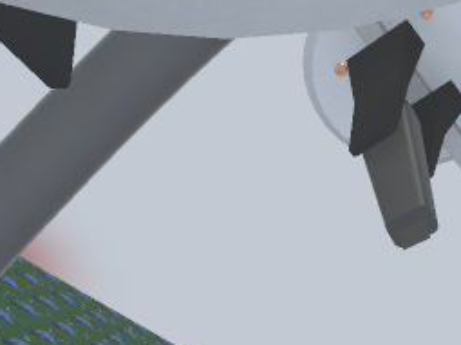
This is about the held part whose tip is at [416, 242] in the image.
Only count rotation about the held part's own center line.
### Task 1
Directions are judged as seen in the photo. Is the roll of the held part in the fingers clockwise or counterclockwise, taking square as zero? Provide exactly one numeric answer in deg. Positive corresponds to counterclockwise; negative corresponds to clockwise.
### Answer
-10
